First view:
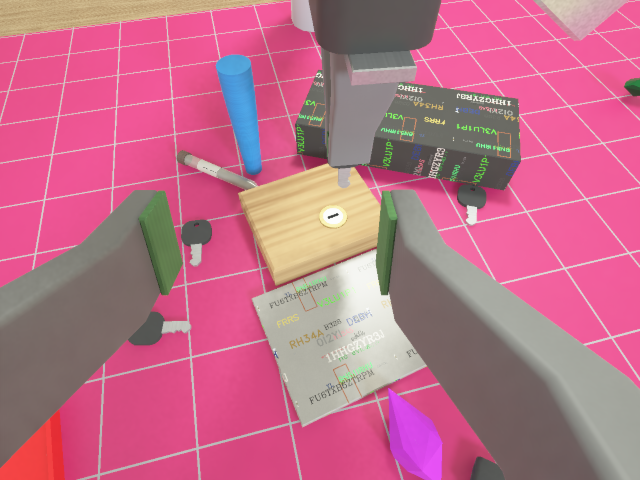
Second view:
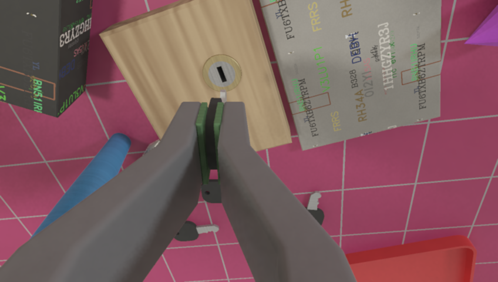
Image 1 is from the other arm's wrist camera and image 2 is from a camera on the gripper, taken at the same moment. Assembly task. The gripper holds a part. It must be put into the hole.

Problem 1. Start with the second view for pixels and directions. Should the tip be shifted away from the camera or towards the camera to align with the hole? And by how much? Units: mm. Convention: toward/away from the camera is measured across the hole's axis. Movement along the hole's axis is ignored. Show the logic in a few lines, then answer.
The second view: tip at [224, 94], hole at [221, 74]
The first view: tip at [344, 187], hole at [333, 216]
Let g be the gap along the axis, d the offset away from the second view's camera, and s the offset to the right in the second view
s ≈ 3.0 mm
In the second view it looks 8.0 mm out along the axis: 0.4 g + 0.92 d - 0.02 s = 8.0
In the first view it looks 18.9 mm out along the axis: 0.61 g + 0.05 d - 0.79 s = 18.9
Solving: g = 35.4 mm, d = -6.6 mm
Answer: Away, 6.6 mm
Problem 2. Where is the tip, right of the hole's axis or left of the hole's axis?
Right
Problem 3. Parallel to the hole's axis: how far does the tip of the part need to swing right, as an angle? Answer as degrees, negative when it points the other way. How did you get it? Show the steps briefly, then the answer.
Tip at [224, 94]
30 mm back along its center line: [215, 134]
If it were straight, that would be at [217, 133]
The difference has a component of 1.7 px left
At about 2.92 px/mm, that's 1.7 / 2.92 = 0.6 mm
Its tail end leans asin(0.6 / 30) = 1° that way, so its tip points right
Answer: -1
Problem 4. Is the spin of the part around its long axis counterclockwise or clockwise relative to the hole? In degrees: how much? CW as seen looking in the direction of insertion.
Clockwise, 18°
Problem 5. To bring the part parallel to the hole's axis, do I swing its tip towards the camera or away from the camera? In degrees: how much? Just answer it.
Away, 1°
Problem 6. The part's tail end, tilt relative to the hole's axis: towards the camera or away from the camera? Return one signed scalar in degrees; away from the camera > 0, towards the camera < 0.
1
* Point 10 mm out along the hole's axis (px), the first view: [333, 207]
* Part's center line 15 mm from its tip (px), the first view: [344, 170]
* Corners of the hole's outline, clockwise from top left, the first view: [326, 216], [337, 212], [339, 215], [328, 219]
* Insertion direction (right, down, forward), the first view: [0.00, 0.56, 0.83]
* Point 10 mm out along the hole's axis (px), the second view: [220, 82]
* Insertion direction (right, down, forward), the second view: [0.02, -0.57, 0.82]
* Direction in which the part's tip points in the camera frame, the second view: [0.04, -0.57, 0.82]
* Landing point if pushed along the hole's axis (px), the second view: [229, 63]
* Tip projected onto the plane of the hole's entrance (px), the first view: [341, 220]
